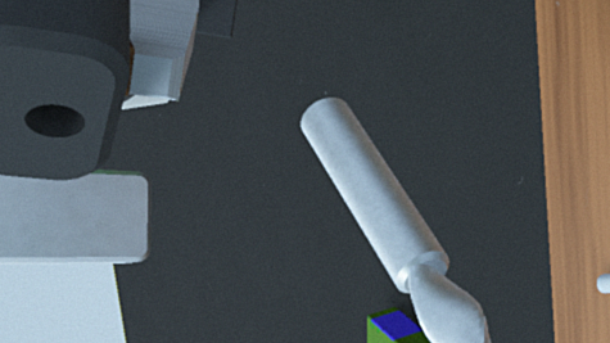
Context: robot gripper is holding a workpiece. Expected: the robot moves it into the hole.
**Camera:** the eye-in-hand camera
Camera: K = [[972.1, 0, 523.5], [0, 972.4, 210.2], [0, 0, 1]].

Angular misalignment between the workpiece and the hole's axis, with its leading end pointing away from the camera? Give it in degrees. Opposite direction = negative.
13
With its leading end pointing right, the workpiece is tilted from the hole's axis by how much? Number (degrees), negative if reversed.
-16
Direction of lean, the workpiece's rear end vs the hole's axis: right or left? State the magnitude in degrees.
16° right
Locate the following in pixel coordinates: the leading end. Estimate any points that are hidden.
(323, 115)
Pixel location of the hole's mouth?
(55, 121)
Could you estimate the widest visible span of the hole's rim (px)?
61
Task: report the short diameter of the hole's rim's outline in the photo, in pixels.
33
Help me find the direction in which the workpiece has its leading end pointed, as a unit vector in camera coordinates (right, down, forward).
[-0.50, -0.66, 0.56]
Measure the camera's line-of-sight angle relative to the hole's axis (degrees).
53
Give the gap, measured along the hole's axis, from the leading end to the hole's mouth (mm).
3.7
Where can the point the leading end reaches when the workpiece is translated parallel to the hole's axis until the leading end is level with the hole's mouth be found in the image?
(321, 93)
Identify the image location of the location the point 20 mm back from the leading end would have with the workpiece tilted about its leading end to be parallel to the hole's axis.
(338, 248)
